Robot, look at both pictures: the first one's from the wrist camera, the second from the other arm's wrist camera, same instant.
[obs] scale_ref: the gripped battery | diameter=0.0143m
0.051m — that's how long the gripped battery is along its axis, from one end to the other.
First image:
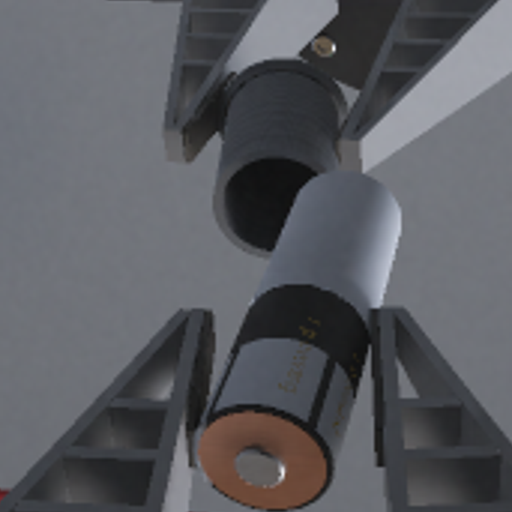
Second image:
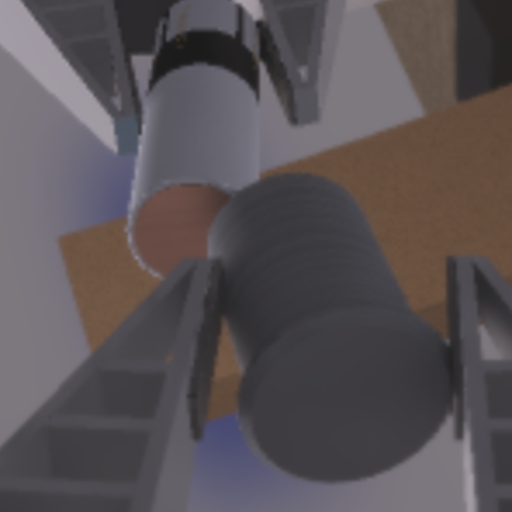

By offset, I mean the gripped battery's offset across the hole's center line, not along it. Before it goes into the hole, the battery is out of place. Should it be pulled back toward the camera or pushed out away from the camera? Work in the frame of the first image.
Pushed out
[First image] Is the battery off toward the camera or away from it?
toward
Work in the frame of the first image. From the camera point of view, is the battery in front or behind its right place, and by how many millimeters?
In front, 0.9 mm
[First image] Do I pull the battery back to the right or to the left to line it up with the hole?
left
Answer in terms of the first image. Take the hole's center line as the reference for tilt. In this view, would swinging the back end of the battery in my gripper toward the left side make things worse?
Yes
